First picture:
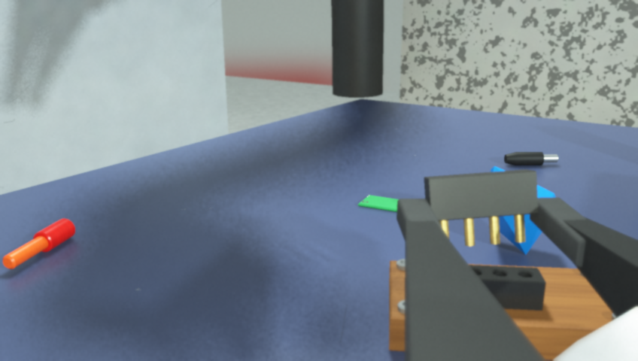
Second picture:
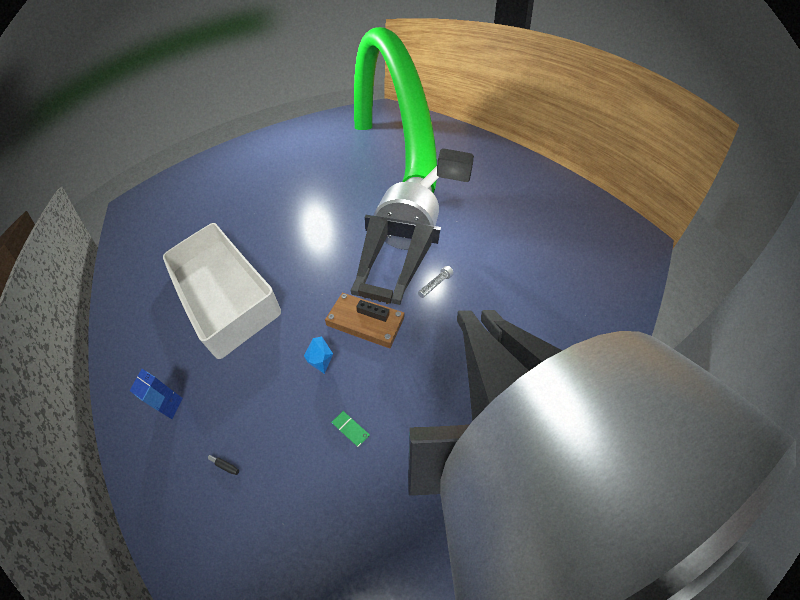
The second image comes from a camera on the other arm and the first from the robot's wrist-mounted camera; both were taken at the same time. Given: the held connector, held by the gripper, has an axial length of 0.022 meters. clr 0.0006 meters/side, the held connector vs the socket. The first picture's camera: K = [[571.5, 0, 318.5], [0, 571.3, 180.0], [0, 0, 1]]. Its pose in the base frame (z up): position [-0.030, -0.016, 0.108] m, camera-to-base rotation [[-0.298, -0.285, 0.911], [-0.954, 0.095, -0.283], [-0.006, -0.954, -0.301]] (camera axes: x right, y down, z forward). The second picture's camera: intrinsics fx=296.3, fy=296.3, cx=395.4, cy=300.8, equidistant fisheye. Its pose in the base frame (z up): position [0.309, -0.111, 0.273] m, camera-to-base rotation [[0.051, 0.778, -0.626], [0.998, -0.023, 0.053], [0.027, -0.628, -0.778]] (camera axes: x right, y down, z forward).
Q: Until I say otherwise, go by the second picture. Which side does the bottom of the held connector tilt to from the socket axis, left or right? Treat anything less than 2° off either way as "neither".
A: neither

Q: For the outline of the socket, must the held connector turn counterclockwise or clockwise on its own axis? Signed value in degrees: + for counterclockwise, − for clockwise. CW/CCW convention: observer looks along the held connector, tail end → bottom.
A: -7

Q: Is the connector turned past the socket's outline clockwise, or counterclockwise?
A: counterclockwise

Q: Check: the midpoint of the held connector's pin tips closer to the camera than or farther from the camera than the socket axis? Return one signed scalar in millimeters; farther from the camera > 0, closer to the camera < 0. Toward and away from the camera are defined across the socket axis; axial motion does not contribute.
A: 1.5

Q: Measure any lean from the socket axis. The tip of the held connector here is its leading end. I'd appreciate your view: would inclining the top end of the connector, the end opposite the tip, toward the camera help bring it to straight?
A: No

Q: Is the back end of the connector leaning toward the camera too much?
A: Yes
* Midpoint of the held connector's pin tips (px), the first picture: [482, 244]
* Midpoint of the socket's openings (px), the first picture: [487, 272]
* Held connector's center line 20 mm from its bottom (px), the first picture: [479, 181]
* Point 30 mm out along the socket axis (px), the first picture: [495, 185]
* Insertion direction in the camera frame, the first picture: [0.01, 0.95, 0.30]
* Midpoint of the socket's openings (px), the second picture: [372, 307]
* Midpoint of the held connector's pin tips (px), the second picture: [376, 299]
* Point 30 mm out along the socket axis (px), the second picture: [371, 289]
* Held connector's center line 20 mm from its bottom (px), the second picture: [375, 291]
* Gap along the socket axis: 11.1 mm
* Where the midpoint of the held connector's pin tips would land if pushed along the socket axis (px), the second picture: [376, 306]
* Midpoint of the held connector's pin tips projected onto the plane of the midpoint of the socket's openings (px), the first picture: [479, 276]

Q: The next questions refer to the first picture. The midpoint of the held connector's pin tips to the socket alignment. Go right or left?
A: Right

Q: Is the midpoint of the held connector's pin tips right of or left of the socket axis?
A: Left
